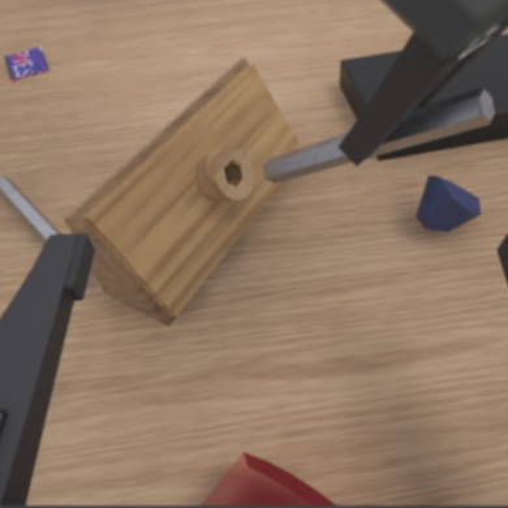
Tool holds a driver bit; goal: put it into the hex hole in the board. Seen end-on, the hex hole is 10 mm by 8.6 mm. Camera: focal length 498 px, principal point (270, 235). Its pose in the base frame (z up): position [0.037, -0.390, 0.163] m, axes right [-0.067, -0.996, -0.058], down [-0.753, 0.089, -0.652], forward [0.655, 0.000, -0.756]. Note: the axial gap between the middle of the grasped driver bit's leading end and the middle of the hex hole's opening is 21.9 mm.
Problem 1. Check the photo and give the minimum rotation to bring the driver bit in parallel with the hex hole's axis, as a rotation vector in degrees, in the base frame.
[4, -3, 0]
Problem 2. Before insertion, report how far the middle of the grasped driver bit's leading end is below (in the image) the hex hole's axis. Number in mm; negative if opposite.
1.7
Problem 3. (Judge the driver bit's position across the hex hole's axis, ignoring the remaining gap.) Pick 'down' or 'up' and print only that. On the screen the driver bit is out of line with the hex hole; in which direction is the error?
down
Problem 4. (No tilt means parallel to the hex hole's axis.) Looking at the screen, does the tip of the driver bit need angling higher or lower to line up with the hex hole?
Higher
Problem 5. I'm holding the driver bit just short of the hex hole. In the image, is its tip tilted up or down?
Down
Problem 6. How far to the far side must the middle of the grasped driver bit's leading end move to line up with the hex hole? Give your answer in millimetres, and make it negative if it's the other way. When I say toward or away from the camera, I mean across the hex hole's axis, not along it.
3.0
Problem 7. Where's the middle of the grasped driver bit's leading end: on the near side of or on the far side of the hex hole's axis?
Near side
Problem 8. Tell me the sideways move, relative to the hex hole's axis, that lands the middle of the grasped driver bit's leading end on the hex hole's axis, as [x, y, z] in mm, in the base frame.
[2.9, -1.9, 0.0]
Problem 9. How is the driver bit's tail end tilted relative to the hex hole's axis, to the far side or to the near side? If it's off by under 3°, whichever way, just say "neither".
neither
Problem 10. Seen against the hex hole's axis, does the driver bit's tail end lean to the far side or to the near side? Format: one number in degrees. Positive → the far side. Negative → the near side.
-2
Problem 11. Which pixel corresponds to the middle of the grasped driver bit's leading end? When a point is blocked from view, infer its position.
(270, 171)
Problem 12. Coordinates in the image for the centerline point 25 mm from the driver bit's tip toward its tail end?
(323, 155)
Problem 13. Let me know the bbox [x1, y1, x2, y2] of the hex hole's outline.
[225, 161, 244, 185]
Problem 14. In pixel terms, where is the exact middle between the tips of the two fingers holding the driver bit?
(369, 141)
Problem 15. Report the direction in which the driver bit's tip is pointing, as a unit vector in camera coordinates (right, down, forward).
[-0.67, 0.11, 0.74]
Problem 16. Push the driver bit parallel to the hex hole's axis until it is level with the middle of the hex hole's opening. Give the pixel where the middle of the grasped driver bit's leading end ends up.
(230, 179)
